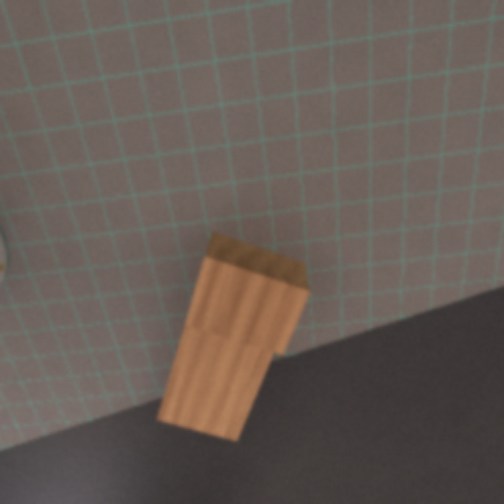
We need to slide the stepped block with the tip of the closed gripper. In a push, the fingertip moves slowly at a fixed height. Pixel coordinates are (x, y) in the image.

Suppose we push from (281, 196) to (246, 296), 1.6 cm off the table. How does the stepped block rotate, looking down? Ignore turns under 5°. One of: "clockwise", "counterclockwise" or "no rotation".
no rotation
